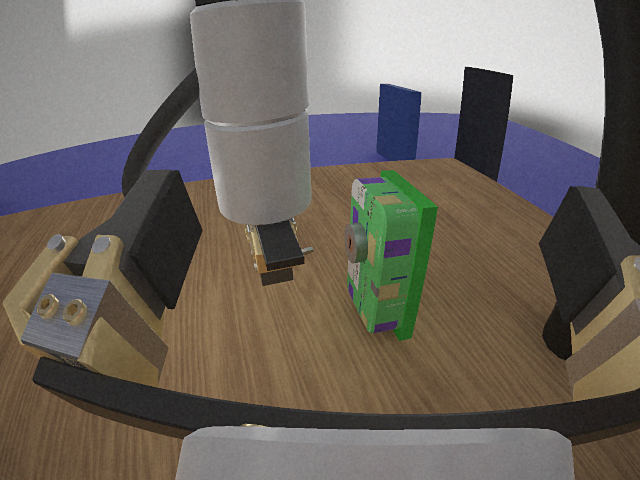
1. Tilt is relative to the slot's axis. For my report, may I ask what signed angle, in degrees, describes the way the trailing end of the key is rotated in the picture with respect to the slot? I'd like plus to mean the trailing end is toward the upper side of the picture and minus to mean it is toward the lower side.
-14°
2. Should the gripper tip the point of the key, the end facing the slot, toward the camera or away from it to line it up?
Away from it
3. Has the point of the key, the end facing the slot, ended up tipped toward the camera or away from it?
Toward the camera
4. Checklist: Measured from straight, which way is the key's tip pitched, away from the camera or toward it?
The tip is pitched 18° toward the camera.
